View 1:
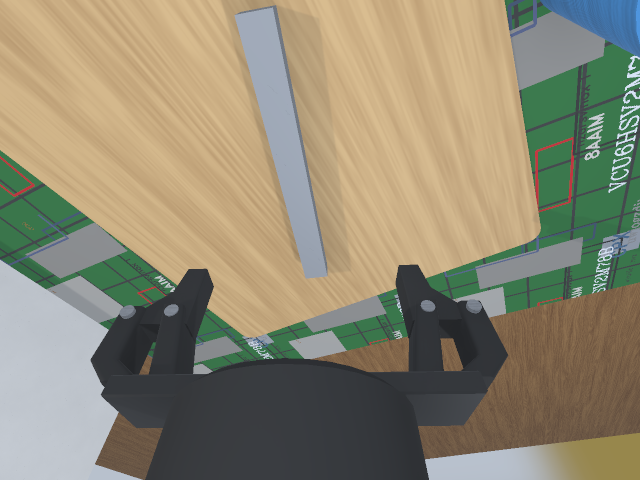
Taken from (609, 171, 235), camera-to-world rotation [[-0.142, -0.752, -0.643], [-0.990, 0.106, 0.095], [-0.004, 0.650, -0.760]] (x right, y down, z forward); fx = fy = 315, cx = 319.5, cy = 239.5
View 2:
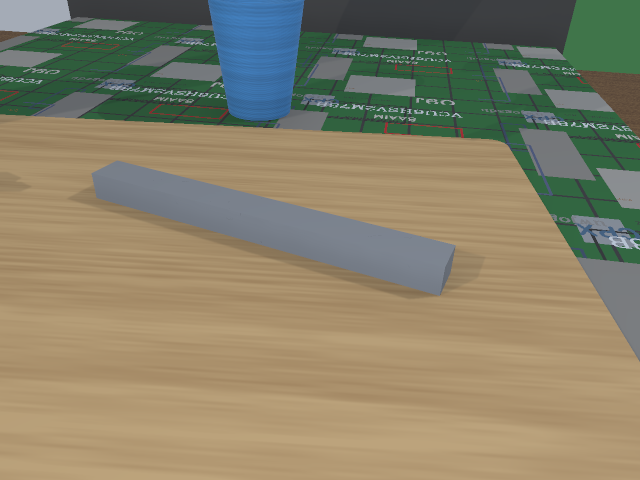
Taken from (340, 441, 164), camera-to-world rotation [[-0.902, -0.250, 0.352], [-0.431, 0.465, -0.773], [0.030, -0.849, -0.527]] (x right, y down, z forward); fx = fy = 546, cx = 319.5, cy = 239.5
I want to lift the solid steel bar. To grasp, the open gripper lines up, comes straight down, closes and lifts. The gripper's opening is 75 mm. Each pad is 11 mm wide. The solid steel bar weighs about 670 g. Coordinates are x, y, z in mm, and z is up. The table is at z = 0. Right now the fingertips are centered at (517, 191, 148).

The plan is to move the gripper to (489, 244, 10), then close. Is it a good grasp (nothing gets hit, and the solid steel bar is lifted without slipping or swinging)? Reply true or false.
false
